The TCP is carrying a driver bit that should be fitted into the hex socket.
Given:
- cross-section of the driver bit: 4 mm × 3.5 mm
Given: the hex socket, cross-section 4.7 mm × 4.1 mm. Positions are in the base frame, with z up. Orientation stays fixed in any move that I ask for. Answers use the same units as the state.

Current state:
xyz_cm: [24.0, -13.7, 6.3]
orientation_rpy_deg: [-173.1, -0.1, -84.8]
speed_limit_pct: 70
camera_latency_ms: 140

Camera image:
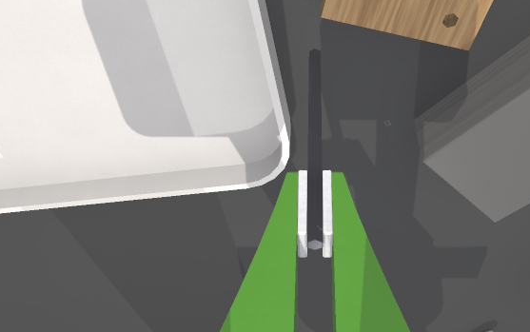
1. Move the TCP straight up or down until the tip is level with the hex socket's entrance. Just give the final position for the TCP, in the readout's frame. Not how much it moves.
[24.0, -13.7, 6.1]
